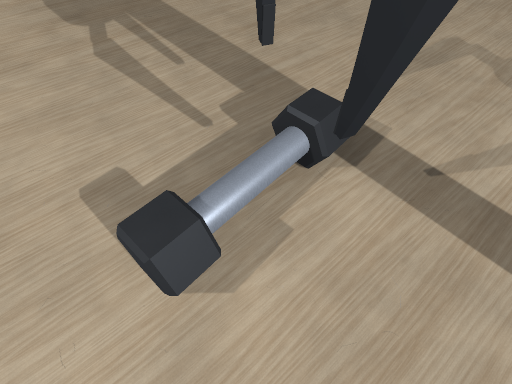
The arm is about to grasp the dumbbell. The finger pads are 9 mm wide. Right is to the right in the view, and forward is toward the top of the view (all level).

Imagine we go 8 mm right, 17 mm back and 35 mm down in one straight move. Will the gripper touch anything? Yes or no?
No
